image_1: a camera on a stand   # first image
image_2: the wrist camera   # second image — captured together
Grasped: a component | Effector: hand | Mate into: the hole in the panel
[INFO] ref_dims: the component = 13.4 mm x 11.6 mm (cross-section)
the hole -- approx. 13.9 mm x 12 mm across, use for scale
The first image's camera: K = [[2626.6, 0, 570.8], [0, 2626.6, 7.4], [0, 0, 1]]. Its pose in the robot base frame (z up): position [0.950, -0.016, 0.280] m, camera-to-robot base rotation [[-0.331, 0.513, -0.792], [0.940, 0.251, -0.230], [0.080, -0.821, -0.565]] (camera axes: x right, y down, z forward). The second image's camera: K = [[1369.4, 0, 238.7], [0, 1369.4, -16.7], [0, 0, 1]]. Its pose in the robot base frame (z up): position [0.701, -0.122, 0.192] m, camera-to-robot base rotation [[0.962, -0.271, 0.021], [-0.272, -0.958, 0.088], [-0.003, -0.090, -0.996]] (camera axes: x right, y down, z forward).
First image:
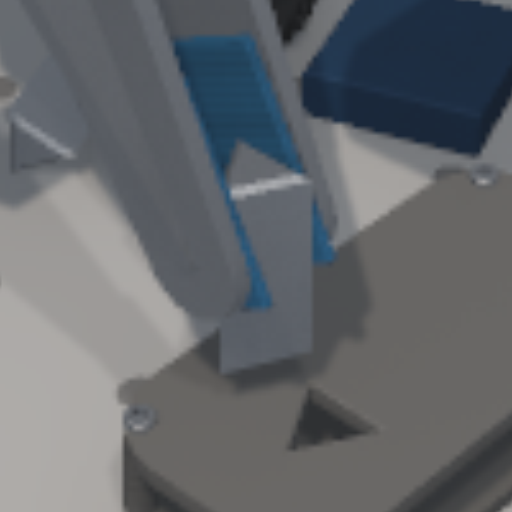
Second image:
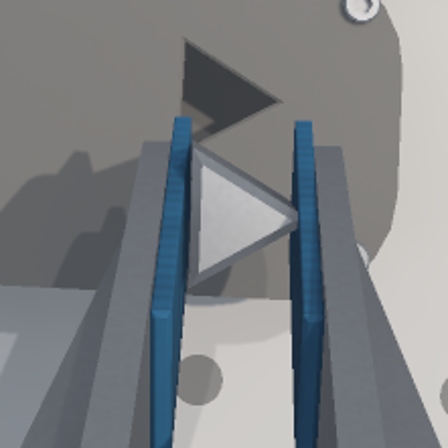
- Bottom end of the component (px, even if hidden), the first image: (258, 349)
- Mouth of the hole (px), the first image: (326, 419)
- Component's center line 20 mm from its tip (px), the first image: (256, 243)
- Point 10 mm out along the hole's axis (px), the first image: (328, 367)
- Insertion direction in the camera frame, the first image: [-0.08, 0.82, 0.57]
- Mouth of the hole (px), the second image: (213, 98)
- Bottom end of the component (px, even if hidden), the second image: (222, 196)
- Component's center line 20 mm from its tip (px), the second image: (227, 209)
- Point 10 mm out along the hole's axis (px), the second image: (211, 97)
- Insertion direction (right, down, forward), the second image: [0.00, 0.09, 1.00]
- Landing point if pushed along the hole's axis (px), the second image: (223, 192)
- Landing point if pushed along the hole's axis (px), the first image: (257, 387)
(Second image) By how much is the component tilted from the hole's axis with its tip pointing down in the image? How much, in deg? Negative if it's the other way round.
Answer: 0
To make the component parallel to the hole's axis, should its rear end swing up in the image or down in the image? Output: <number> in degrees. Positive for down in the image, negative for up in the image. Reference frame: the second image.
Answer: 0
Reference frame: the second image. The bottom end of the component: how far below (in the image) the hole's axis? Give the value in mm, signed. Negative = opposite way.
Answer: +12
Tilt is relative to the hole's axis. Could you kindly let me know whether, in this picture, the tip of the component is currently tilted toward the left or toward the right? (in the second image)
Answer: The tip is tilted toward the left.
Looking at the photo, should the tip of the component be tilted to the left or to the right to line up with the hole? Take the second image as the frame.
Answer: To the right.
